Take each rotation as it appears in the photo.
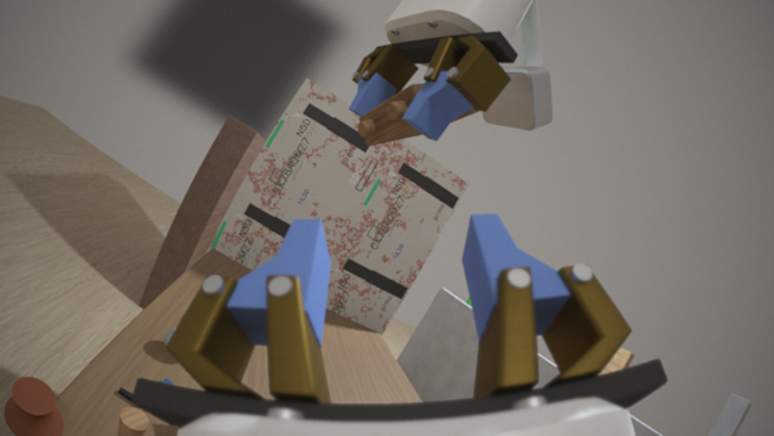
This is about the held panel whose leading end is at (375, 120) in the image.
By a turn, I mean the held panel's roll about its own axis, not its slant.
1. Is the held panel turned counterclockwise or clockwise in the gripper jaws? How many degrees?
counterclockwise, 23 deg
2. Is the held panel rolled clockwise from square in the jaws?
no
